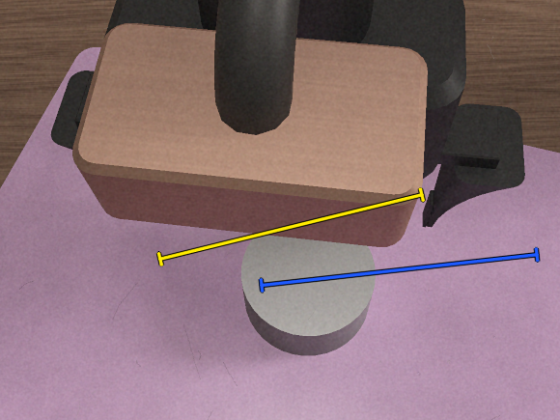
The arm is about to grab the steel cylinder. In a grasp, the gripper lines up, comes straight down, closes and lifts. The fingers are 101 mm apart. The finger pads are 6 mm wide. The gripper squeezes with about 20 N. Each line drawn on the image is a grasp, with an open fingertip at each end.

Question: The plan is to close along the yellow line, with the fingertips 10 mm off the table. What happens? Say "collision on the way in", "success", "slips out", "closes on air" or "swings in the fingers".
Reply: slips out
